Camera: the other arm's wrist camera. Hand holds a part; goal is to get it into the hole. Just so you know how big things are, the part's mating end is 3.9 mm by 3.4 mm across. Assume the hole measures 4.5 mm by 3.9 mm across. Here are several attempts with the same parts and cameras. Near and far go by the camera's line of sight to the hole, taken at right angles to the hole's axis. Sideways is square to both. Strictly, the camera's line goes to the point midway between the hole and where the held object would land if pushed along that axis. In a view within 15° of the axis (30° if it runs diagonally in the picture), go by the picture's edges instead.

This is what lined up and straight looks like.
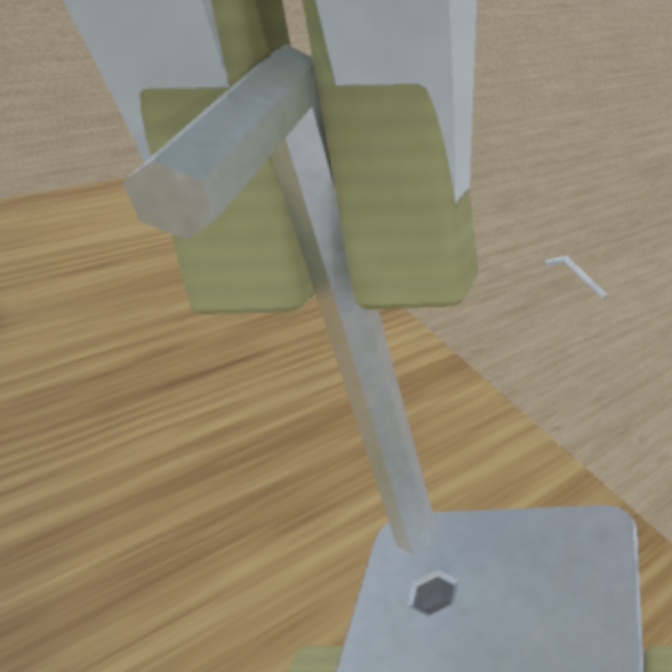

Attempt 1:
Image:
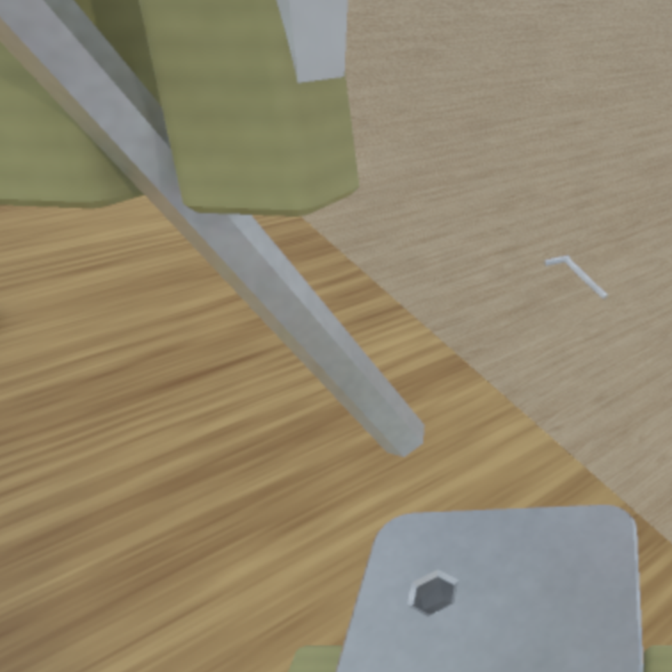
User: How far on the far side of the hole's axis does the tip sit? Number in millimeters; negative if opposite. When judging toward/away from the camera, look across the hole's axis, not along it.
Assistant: 1.6
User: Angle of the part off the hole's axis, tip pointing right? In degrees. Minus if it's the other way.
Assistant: 17
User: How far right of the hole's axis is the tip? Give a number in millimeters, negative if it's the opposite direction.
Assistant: 1.5
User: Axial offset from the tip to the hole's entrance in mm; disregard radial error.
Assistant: 19.8 mm

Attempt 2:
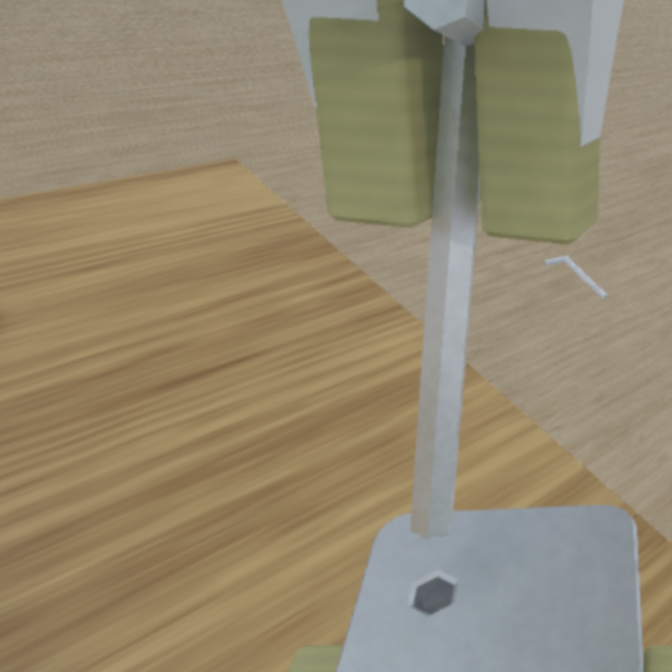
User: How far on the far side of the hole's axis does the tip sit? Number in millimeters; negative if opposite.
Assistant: -2.5
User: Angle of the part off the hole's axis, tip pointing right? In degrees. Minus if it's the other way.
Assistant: -17
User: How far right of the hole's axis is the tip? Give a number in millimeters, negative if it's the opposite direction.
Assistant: 1.4
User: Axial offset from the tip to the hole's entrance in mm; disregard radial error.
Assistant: 12.2 mm

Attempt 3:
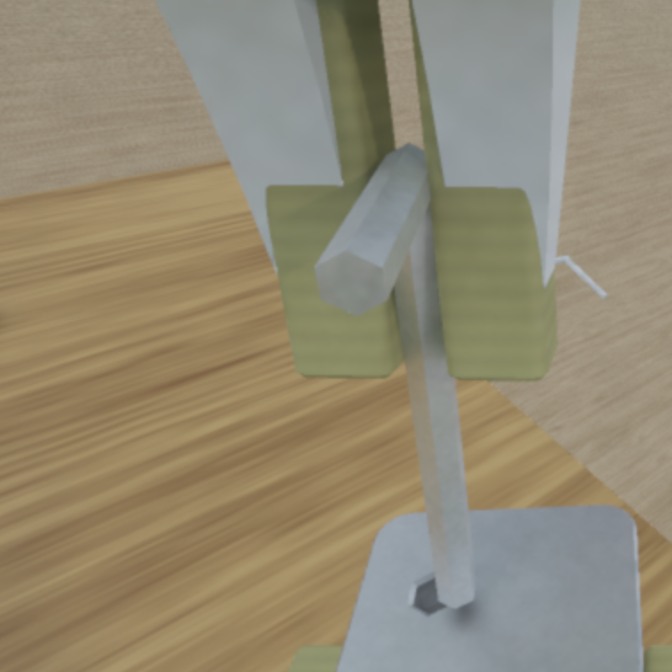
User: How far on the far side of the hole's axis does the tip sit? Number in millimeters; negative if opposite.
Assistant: -2.5
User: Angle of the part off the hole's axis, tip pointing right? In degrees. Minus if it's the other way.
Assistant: -5
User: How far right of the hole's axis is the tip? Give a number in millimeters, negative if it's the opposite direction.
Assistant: 2.2
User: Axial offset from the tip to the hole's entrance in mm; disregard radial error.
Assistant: 1.7 mm

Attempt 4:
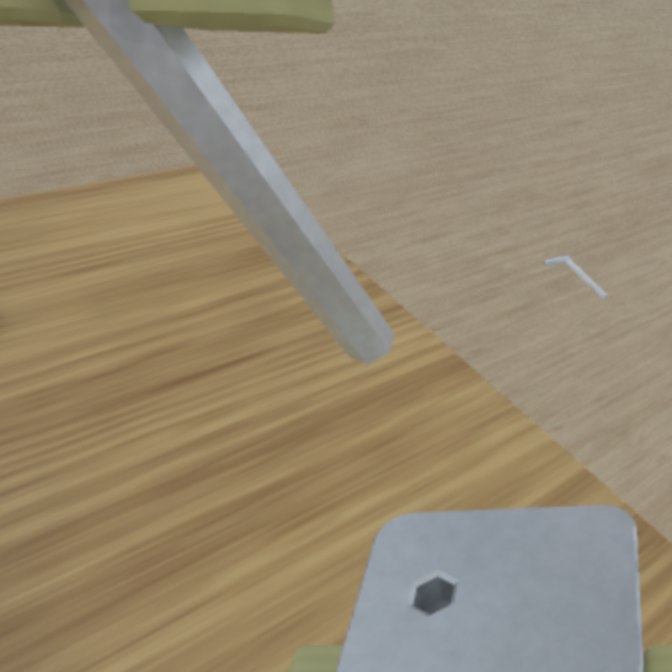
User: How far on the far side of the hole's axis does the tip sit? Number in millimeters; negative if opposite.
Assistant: 2.2
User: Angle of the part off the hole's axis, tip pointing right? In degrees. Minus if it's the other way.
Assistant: 14
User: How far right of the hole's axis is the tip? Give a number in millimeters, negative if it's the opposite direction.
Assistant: 0.9
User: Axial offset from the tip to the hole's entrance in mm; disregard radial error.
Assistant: 30.1 mm

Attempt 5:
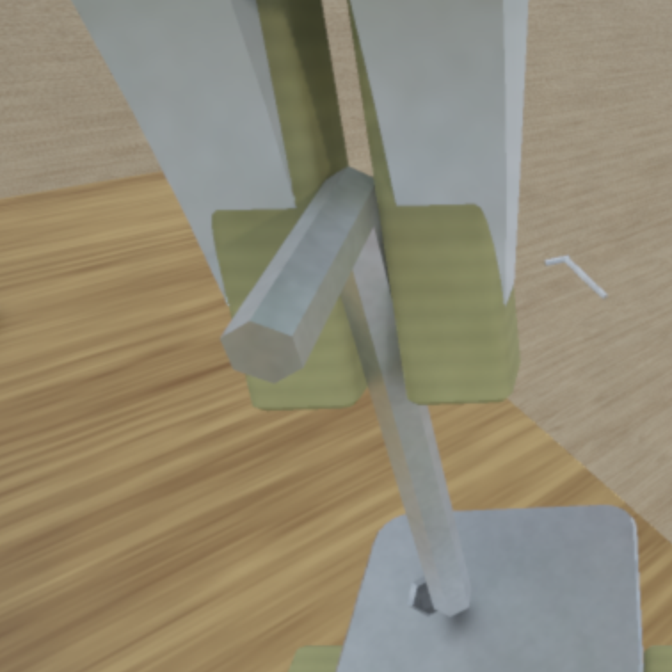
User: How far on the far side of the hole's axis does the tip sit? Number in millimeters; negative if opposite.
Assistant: -2.9
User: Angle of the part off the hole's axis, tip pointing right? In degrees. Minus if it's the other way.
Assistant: 0
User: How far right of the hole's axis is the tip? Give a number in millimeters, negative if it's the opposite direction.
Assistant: 1.7
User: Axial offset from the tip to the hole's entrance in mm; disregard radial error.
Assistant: 1.5 mm

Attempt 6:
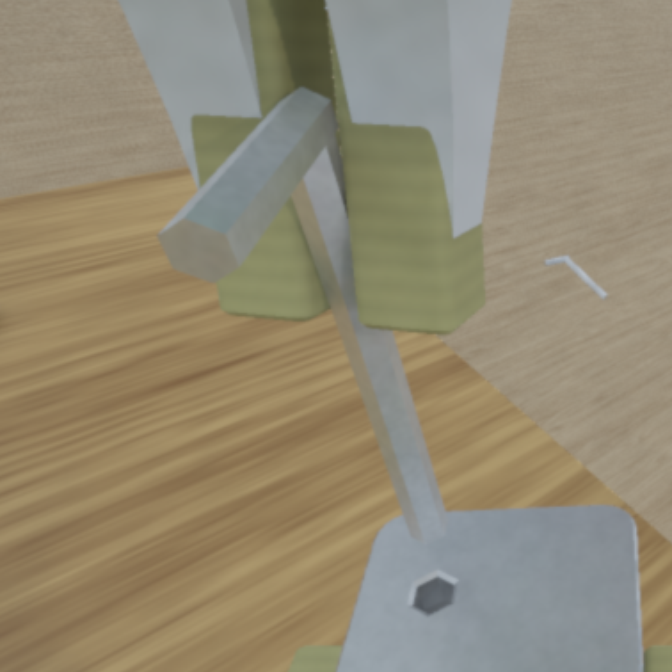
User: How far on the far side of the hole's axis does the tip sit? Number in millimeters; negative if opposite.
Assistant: 3.5
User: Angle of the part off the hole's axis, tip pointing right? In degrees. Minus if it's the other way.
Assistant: 2
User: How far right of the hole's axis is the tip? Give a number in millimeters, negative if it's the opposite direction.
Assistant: 1.4
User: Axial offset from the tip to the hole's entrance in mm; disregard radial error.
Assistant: 5.3 mm

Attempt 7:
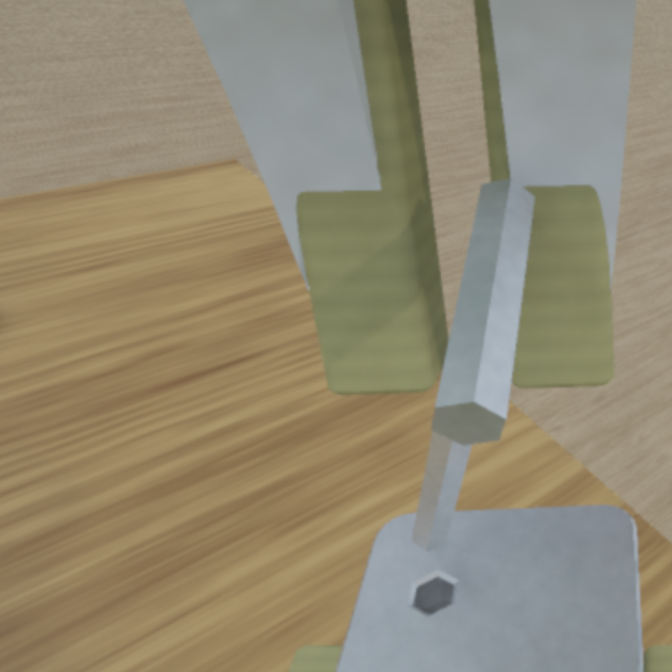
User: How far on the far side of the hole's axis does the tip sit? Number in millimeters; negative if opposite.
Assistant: 3.6
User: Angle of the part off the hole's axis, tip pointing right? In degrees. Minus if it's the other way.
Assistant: -12
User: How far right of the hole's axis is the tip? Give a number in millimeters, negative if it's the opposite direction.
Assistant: 1.2
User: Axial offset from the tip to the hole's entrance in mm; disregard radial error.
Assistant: 4.5 mm
